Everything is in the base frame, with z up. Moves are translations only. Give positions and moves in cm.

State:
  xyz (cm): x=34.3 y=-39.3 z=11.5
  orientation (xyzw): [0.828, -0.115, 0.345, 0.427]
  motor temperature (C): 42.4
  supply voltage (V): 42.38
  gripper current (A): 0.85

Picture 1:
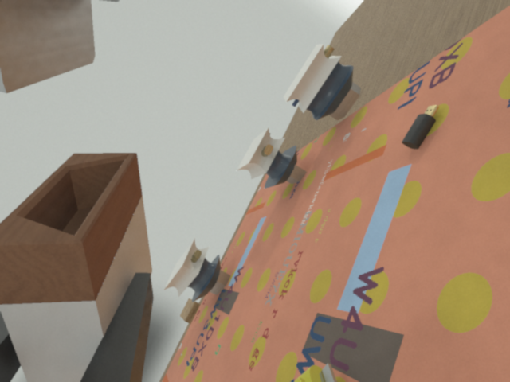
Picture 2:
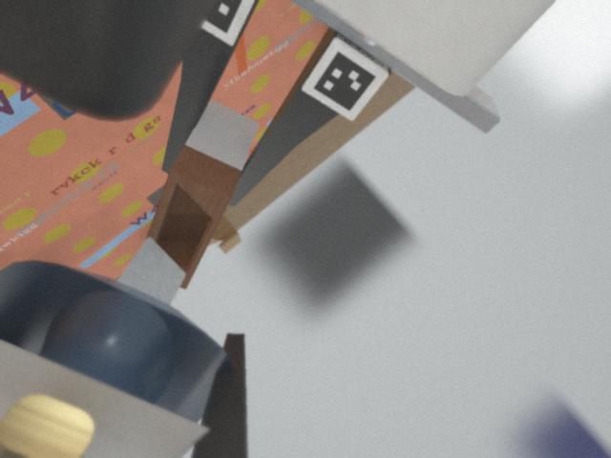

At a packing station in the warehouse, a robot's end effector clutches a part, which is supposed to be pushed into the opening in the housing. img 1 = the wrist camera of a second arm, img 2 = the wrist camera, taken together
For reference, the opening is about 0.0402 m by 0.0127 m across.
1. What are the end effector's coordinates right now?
x=34.3 y=-39.3 z=11.5
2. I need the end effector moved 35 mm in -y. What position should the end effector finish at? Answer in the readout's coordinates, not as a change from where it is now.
x=34.3 y=-42.8 z=11.5
